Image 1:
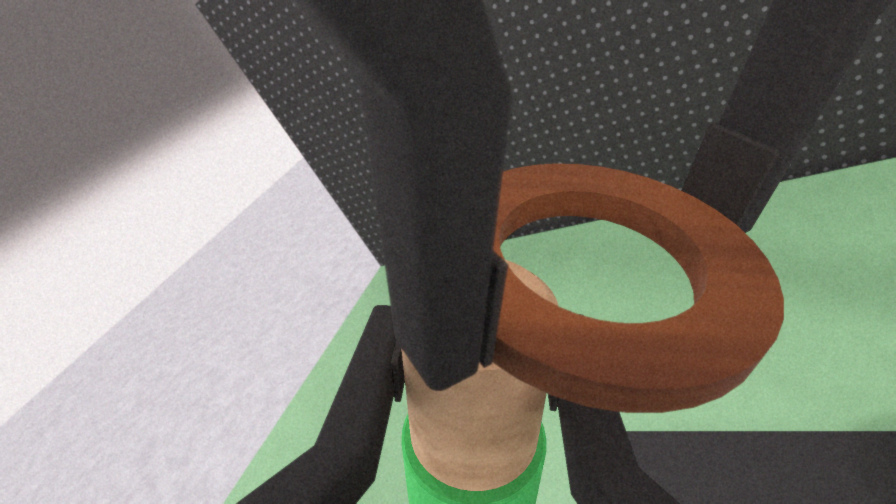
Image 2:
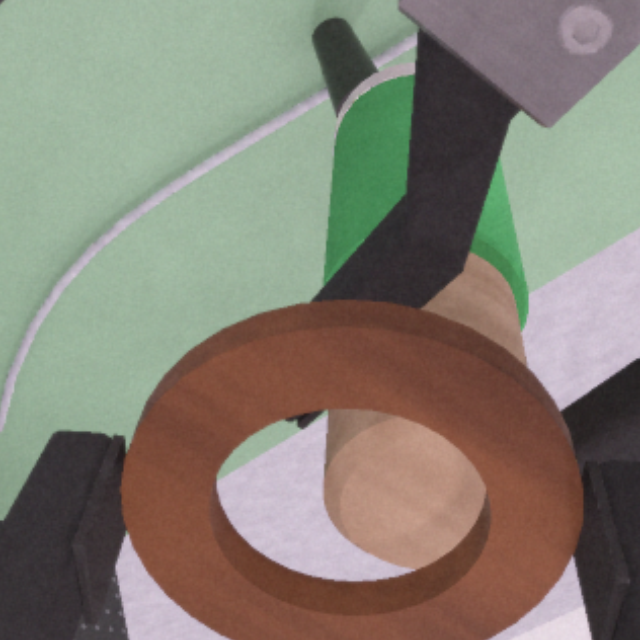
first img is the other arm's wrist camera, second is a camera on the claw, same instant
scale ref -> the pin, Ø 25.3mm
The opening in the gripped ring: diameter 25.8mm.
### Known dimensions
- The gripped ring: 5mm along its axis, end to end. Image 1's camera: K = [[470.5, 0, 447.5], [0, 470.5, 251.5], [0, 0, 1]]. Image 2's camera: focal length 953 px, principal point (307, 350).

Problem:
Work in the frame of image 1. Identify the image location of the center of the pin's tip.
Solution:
(478, 296)
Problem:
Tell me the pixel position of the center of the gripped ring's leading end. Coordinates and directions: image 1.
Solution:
(591, 272)
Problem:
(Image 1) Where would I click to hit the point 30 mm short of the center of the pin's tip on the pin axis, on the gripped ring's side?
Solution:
(485, 105)
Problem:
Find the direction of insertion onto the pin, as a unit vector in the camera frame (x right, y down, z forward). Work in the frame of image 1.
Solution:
[0.01, 0.80, 0.60]
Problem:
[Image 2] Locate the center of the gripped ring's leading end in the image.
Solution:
(350, 487)
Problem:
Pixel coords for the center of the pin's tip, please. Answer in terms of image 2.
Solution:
(435, 509)
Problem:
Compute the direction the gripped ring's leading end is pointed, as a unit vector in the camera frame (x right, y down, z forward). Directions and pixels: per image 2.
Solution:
[0.06, -0.56, 0.83]
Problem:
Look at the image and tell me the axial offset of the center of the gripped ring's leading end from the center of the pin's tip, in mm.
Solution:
9 mm
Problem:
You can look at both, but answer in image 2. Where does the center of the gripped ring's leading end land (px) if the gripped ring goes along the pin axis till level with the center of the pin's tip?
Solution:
(352, 424)
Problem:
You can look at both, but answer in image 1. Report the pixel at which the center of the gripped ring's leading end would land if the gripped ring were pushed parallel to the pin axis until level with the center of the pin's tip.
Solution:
(581, 319)
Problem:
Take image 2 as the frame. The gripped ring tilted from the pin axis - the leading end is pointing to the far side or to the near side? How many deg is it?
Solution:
Far side, 4°
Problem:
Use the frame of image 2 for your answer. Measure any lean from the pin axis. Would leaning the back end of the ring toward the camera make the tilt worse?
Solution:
Yes
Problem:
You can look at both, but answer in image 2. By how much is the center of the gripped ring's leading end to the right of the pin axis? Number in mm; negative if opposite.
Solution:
-9
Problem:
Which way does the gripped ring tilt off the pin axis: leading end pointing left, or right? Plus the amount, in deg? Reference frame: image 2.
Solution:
0°
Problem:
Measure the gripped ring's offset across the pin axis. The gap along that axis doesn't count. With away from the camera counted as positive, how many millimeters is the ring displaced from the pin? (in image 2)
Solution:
-13 mm
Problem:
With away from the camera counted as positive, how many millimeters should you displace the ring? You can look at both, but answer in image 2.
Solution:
13 mm
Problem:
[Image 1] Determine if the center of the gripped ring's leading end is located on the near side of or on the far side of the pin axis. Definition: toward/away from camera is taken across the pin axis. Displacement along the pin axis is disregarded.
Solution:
Near side
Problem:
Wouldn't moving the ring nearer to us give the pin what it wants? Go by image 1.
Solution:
No
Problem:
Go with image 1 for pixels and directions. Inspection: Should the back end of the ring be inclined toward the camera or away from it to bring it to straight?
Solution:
The back end should be inclined 3° away from the camera.
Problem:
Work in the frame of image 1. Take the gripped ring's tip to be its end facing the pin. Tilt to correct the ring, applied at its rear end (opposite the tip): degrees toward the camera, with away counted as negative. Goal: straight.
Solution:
-3°
